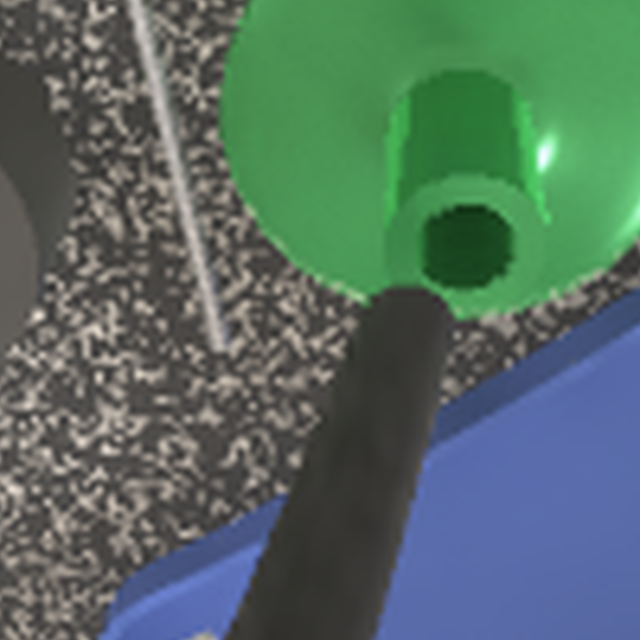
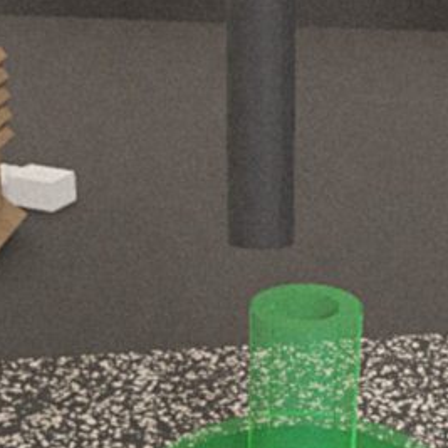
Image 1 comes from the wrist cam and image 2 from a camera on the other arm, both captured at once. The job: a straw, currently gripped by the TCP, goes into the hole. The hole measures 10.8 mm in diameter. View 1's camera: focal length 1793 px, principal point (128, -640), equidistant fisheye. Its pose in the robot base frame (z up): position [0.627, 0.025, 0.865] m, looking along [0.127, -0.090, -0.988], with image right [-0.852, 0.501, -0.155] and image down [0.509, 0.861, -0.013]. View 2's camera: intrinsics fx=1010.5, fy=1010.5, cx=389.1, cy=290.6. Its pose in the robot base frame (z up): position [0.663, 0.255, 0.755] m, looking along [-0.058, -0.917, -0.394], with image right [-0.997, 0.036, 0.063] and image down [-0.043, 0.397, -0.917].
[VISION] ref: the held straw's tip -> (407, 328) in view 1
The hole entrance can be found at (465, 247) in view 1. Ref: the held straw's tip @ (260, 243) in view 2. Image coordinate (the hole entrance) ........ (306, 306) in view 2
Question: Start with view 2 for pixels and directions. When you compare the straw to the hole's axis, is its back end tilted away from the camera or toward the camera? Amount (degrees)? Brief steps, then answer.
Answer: If it were straight, the straw would be seen about 69° from end-on
It's seen about 79° from end-on
Its back end leans 79 - 69 = 10° away from the camera, so its tip points toward the camera
Answer: Away, 10°
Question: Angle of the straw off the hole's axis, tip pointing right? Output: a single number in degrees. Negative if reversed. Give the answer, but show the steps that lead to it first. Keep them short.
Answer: Tip at (260, 243)
30 mm back along its center line: (260, 41)
If it were straight, that would be at (263, 44)
The difference has a component of 3.6 px left
At about 7.0 px/mm, that's 3.6 / 7.0 = 0.5 mm
Its back end leans asin(0.5 / 30) = 1° that way, so its tip points right
Answer: +1
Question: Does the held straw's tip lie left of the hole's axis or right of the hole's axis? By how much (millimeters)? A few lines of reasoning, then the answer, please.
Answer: Tip at (260, 243), hole at (306, 306)
Gap along the axis ≈ 10.6 mm
Pushed straight in, it lands at (260, 305)
Its miss has a component of 46.6 px left
Scale that way ≈ 6.36 px/mm
Offset = 46.6 / 6.36 = 7.3 mm
Answer: Left, 7.3 mm
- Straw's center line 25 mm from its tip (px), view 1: (374, 428)
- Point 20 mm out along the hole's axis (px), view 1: (469, 339)
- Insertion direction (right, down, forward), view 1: [0.16, 0.01, 0.99]
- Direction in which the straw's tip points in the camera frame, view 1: [0.26, 0.15, 0.95]
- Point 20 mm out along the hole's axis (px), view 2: (310, 185)
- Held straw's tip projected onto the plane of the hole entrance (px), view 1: (408, 281)
